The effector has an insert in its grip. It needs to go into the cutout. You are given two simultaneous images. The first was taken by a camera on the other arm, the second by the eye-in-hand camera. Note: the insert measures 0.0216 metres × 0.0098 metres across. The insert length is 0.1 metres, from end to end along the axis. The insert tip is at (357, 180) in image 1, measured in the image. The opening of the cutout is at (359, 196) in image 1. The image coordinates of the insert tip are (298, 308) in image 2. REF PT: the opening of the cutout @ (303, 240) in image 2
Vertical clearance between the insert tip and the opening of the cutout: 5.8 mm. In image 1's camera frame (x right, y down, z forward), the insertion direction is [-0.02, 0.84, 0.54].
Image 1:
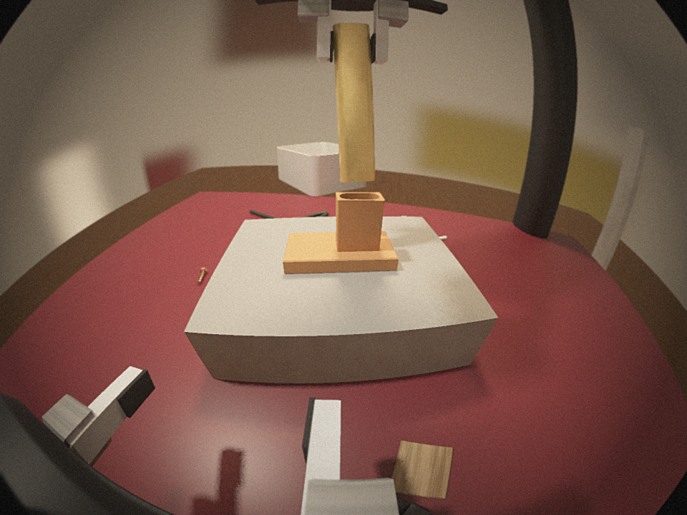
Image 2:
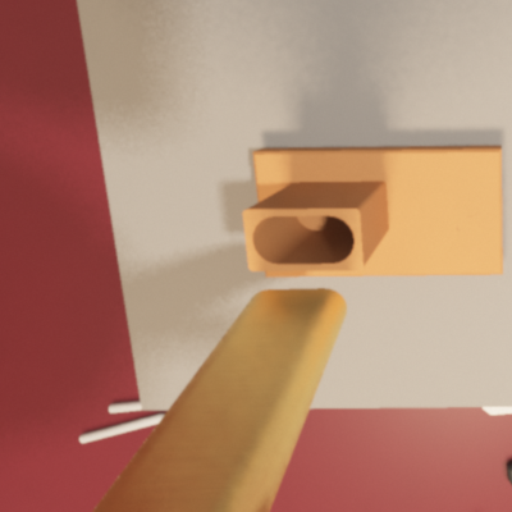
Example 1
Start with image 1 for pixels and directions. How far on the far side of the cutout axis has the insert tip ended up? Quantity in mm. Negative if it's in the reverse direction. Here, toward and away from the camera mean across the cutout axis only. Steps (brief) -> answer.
Image 1: tip at (357, 180), cutout at (359, 196)
Image 2: tip at (298, 308), cutout at (303, 240)
Let g be the gap along the axis, d the offset away from image 1's camera, and s the offset to the right in image 1
s ≈ -1.5 mm
In image 1 it looks 10.0 mm out along the axis: 0.95 g + 0.32 d = 10.0
In image 2 it looks 10.5 mm across the axis (down is positive): 0.66 d - 0.75 s = 10.5
Solving: g = 5.7 mm, d = 14.2 mm
Final answer: 14.2
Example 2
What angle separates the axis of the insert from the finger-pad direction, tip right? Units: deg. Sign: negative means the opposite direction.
3
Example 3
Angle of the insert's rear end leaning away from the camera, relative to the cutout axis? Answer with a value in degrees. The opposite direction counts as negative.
4
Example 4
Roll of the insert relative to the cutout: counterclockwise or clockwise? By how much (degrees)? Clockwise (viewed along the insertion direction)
clockwise, 1°
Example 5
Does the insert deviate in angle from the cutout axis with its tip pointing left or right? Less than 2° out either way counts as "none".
right
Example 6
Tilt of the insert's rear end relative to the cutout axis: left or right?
left
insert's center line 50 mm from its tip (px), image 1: (354, 99)
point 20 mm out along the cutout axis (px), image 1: (361, 162)
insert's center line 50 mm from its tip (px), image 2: (211, 464)
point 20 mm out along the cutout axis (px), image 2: (271, 268)
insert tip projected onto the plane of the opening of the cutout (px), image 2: (306, 299)
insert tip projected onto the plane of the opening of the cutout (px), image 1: (357, 188)
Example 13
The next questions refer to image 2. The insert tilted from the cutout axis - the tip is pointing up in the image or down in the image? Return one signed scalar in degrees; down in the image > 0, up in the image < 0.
-4
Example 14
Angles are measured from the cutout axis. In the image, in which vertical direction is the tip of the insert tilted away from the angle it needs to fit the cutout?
Up
